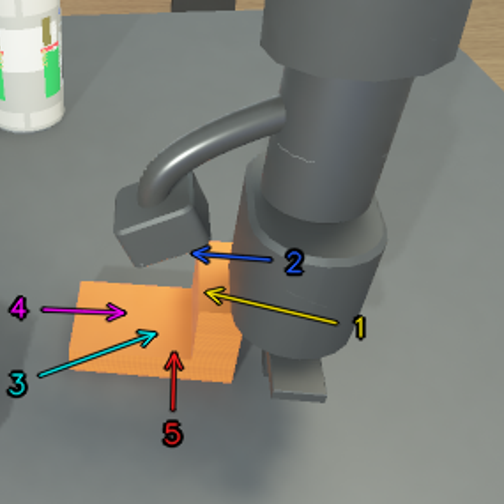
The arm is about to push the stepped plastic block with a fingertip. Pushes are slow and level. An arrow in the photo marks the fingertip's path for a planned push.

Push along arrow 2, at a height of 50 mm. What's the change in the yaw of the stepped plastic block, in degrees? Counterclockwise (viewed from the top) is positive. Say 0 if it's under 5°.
17
